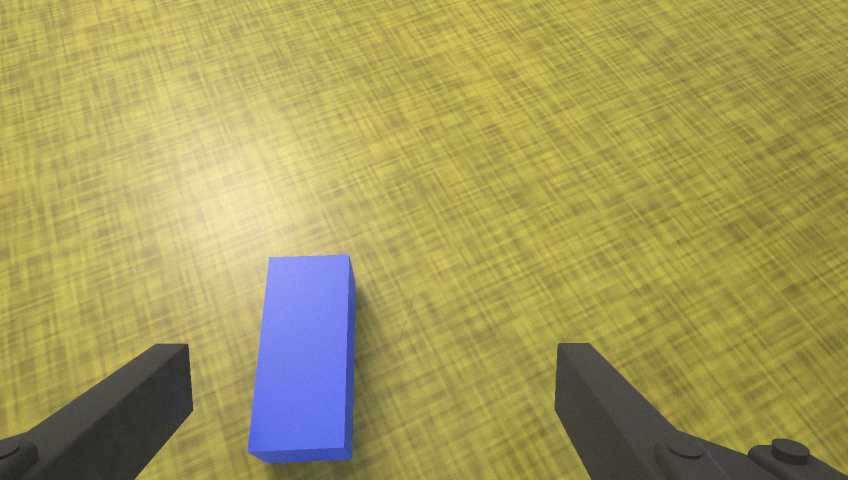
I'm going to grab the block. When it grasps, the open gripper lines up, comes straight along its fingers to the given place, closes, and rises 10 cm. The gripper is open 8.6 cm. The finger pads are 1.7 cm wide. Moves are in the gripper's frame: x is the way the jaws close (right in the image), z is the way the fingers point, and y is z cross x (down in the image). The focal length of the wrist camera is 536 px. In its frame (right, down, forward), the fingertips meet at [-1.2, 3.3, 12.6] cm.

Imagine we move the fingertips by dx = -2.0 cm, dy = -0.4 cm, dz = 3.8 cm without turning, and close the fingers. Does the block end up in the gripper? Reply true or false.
true

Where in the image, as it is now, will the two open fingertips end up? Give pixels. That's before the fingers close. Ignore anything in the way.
[175, 312] and [458, 312]

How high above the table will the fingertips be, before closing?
0.9 cm

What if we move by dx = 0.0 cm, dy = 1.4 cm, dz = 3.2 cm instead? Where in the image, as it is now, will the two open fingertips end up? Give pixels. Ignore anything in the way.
[239, 376] and [526, 375]

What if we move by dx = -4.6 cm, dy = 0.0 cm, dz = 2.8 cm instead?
[70, 336] and [371, 336]

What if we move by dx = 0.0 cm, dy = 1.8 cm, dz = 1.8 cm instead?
[222, 413] and [536, 412]

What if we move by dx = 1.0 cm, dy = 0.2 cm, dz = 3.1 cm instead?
[270, 340] and [563, 340]
